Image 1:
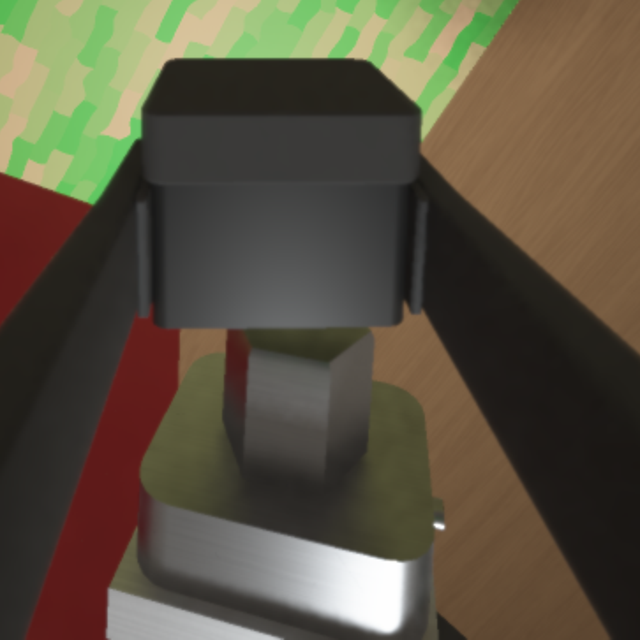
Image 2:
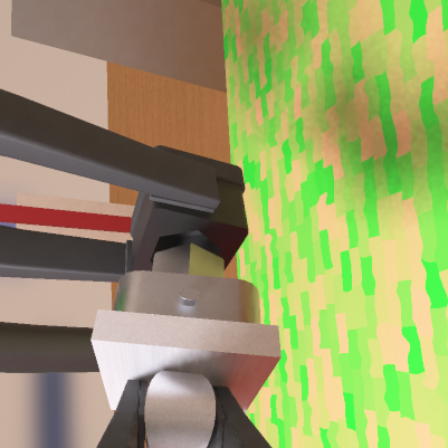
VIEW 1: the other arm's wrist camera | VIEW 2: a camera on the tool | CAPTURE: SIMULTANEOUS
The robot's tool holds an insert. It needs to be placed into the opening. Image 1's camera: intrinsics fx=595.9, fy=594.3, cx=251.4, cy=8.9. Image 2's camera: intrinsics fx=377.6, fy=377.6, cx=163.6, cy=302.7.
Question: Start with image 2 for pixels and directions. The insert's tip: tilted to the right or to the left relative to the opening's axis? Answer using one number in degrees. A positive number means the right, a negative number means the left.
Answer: 5

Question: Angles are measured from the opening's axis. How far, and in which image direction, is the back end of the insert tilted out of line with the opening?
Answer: 5° to the left

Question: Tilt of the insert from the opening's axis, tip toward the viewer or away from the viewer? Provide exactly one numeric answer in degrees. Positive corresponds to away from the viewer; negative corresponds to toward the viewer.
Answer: -1

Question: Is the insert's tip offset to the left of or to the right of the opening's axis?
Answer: Right

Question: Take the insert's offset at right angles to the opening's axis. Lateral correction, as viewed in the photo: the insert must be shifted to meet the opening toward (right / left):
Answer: Left

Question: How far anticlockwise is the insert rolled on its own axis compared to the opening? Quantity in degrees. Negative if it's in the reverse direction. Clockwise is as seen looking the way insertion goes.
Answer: 15

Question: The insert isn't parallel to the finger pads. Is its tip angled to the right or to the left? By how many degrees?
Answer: 4 degrees right

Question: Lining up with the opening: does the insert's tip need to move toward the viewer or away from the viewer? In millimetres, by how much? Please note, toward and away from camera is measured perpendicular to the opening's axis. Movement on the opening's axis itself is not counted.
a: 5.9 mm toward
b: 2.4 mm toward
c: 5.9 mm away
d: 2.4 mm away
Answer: c
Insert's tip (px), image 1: [299, 318]
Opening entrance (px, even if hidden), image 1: [271, 263]
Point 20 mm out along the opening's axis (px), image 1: [270, 352]
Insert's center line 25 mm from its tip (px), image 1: [292, 432]
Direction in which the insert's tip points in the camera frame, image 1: [0.05, -1.00, -0.06]
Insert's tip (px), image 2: [187, 267]
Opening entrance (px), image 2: [185, 255]
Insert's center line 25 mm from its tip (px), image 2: [183, 320]
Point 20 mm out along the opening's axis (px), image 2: [186, 293]
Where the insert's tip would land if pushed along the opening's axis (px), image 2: [187, 246]
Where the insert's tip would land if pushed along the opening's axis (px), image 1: [300, 266]

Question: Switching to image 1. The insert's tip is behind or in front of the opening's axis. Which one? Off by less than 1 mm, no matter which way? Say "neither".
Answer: neither
